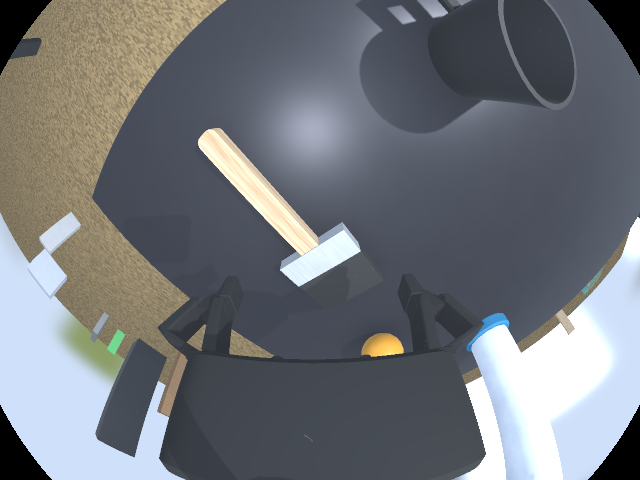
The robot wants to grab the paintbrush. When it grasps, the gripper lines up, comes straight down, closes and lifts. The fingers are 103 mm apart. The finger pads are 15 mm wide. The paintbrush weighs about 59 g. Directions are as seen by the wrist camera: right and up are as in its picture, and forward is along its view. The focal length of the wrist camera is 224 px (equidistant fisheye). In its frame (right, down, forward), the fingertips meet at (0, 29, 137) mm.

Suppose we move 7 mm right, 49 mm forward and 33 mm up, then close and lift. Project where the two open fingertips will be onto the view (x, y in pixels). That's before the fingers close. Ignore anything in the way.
(268, 235) and (388, 234)

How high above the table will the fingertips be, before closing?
5 mm

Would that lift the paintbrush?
Yes.
